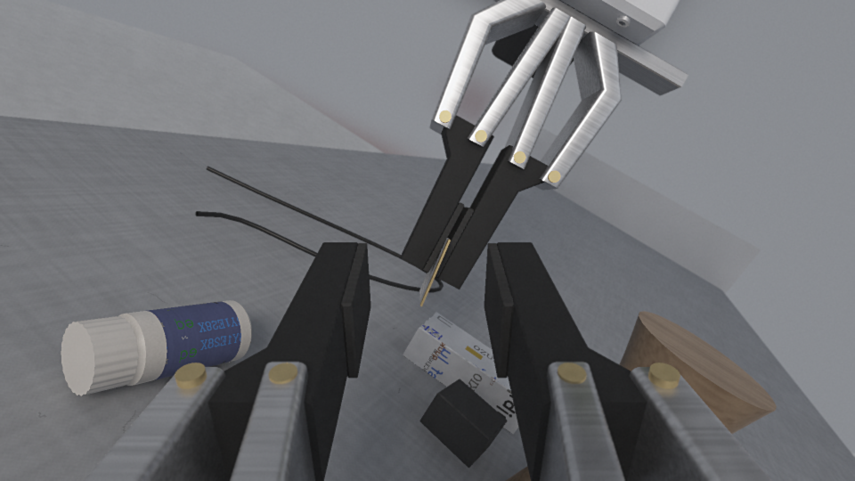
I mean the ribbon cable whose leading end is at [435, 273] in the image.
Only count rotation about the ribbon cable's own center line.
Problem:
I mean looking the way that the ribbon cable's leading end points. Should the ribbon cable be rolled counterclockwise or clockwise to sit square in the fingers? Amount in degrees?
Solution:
Counterclockwise, 5°

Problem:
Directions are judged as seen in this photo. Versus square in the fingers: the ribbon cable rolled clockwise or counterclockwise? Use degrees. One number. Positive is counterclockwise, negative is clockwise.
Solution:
5

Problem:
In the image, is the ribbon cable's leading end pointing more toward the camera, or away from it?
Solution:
Toward

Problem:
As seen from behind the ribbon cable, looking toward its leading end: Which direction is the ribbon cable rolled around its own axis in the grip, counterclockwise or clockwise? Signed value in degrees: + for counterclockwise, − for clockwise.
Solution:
-5
